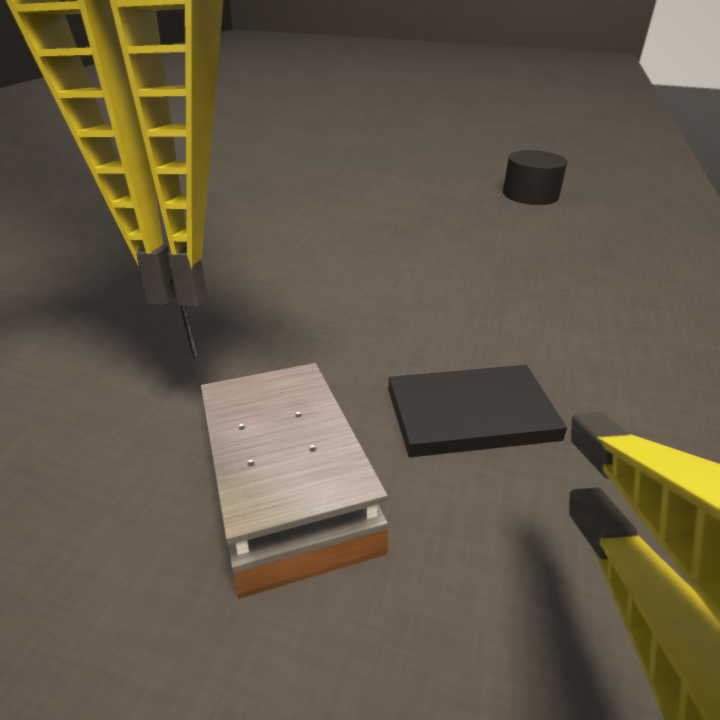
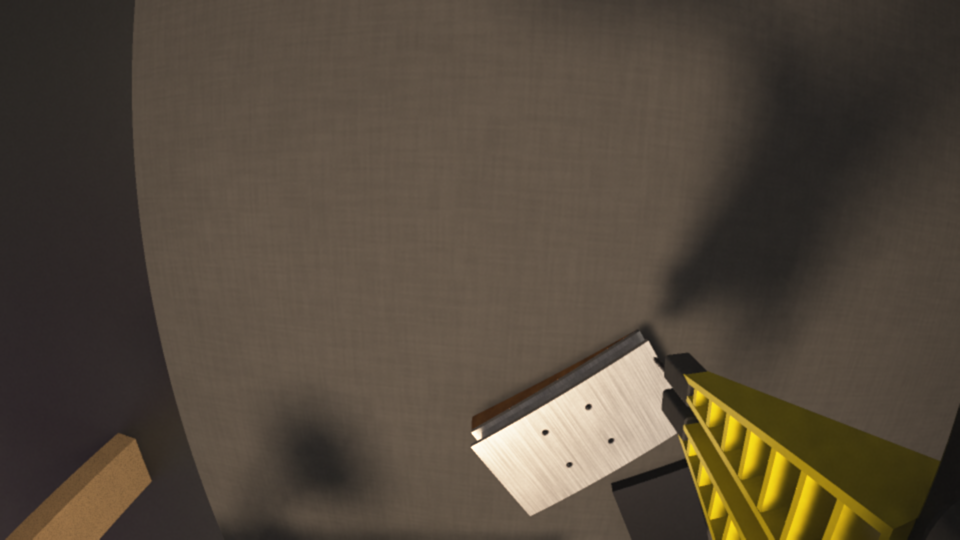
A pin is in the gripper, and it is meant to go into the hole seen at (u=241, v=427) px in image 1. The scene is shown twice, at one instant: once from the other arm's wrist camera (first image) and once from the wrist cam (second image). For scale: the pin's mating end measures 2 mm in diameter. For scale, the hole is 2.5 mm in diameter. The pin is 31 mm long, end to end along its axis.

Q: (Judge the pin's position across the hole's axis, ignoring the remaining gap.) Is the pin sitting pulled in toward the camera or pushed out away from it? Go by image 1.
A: Pushed out away from the camera, 29.1 mm.
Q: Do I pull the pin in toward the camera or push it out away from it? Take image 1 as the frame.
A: Pull it in toward the camera, 29.1 mm.
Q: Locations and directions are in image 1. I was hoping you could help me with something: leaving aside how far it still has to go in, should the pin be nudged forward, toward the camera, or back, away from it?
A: forward
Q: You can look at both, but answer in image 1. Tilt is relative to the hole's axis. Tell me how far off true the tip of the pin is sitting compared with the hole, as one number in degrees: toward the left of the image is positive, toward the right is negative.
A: -2°
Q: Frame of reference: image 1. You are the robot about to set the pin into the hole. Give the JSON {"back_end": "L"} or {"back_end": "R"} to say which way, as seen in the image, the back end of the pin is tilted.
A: {"back_end": "L"}
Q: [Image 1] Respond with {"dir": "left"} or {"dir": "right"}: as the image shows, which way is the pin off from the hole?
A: {"dir": "left"}
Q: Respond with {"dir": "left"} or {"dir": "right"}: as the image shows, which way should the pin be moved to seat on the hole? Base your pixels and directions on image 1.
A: {"dir": "right"}
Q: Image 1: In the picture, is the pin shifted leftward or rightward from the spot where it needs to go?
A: It's shifted leftward.
